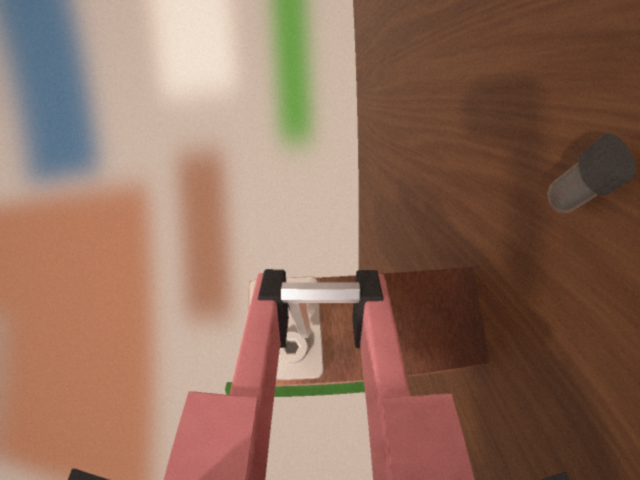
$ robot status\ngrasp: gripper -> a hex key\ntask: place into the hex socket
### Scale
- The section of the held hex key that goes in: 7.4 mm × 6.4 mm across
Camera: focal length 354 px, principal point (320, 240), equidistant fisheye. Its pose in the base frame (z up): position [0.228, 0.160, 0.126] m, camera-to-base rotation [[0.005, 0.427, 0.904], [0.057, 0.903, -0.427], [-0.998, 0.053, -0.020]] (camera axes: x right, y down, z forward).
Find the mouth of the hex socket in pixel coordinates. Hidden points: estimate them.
(291, 346)
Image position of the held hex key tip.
(304, 332)
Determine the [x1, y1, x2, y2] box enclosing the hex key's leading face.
[299, 327, 310, 337]
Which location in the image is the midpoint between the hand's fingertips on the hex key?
(320, 295)
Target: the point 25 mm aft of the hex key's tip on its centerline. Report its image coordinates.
(301, 320)
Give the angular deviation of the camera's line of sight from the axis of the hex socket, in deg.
9
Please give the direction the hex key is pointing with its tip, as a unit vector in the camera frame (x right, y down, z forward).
[0.02, 0.46, 0.89]
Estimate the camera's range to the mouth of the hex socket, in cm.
19.2 cm
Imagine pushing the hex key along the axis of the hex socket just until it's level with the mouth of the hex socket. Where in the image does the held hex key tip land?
(304, 333)
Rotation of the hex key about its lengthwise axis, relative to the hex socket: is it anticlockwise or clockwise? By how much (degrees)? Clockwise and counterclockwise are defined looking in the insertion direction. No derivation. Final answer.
4° clockwise
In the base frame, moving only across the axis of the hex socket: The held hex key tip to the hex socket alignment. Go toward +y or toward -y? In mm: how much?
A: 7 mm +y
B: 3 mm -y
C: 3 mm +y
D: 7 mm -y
A
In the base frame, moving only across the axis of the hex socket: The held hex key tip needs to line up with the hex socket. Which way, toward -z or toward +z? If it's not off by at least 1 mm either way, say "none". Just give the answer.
+z
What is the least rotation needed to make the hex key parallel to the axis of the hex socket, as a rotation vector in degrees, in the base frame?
[0, -1, -2]
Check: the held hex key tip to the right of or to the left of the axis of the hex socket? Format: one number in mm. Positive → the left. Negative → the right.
-7
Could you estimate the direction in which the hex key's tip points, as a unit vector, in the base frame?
[1.00, 0.03, -0.01]
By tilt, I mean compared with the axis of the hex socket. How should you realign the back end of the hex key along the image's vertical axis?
Tilt it down
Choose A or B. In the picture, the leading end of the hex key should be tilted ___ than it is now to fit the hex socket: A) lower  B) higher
B
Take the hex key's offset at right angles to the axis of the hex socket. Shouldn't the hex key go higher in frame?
No
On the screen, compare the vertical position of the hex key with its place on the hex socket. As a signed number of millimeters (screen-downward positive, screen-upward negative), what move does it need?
+7 mm
